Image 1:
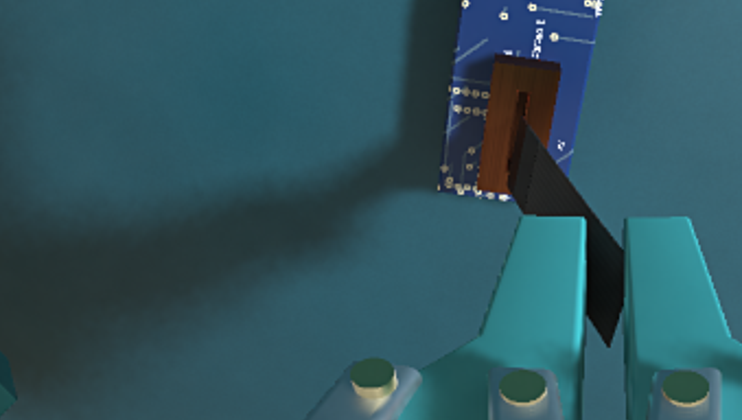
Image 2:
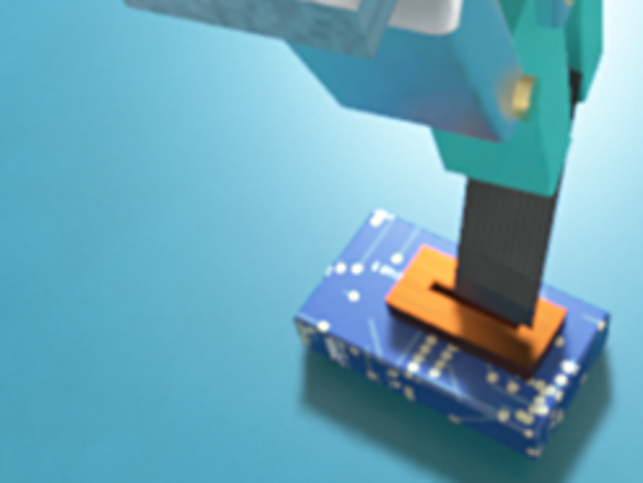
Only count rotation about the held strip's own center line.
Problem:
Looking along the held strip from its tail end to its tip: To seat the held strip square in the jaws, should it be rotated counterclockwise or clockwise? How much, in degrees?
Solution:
Counterclockwise, 14.1°
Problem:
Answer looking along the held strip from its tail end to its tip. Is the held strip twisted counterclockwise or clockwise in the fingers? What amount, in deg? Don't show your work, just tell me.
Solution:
Clockwise, 14.1°
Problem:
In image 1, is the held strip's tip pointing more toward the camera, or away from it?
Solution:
Away
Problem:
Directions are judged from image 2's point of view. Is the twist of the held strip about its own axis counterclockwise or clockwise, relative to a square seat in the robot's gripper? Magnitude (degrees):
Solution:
Clockwise, 14.1°
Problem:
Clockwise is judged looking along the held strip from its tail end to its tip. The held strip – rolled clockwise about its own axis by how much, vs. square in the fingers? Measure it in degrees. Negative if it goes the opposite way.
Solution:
14.1
